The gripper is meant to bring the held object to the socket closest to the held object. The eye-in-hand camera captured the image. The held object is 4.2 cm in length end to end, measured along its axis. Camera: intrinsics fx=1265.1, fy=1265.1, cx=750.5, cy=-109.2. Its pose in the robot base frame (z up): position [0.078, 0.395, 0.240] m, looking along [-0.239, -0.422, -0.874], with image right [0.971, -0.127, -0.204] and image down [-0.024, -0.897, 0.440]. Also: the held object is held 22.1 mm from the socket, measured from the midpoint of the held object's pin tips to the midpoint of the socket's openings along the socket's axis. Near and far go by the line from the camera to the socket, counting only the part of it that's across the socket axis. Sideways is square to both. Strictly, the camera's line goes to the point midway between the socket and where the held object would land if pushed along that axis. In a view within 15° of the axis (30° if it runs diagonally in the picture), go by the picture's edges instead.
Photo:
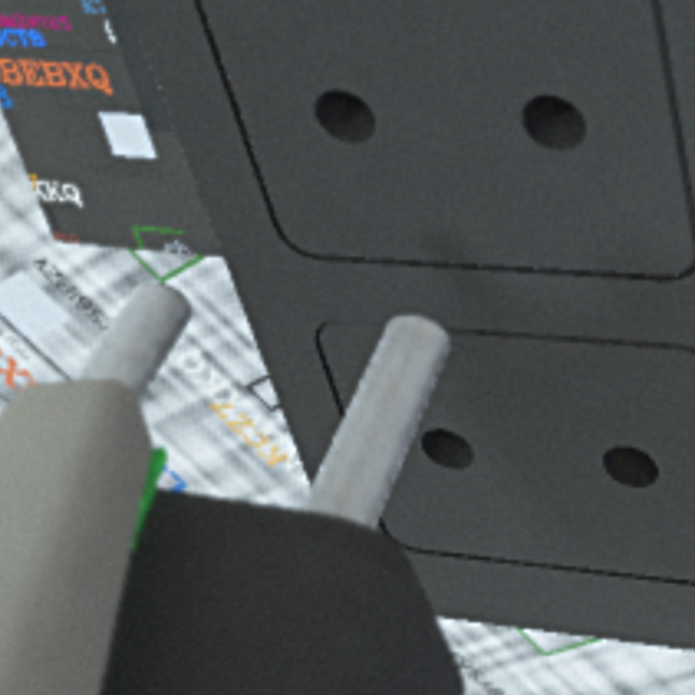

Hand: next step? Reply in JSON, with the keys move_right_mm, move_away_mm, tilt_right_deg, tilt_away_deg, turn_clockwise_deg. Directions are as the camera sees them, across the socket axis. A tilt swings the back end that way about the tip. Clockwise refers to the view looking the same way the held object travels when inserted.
{"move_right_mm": 1.2, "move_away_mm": -1.0, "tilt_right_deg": -7, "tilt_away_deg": -8, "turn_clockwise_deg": -5}
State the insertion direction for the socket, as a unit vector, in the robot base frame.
[0.00, 0.00, -1.00]
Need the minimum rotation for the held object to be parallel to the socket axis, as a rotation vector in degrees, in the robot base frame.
[-10, 0, 0]
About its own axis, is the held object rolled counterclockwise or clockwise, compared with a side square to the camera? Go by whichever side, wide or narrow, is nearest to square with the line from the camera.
Counterclockwise
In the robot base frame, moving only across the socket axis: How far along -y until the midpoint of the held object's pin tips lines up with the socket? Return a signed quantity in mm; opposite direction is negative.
0
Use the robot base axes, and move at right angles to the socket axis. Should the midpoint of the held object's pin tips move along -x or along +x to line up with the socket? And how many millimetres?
+x, 2 mm
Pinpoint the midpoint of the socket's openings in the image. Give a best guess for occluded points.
(447, 119)
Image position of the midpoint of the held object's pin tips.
(292, 313)
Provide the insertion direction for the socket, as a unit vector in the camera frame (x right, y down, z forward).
[0.20, -0.44, 0.87]
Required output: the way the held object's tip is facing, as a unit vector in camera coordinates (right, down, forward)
[0.18, -0.59, 0.79]
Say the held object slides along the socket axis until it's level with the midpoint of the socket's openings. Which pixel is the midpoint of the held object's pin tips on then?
(430, 119)
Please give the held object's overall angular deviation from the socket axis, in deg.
10°
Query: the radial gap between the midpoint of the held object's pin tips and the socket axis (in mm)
2 mm
